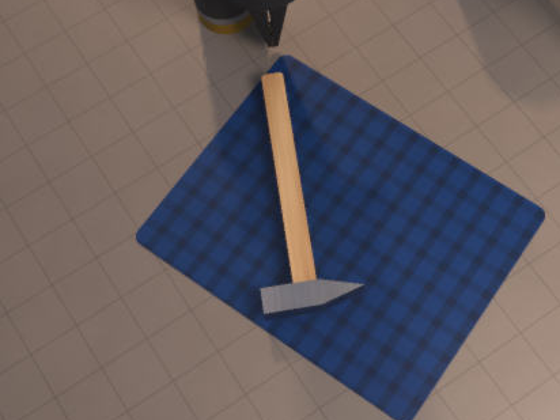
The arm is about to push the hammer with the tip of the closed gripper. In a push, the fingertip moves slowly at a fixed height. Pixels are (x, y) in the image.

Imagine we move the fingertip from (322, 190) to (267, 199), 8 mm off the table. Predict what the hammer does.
It slides, and turns counterclockwise by about 25° (seen from above).
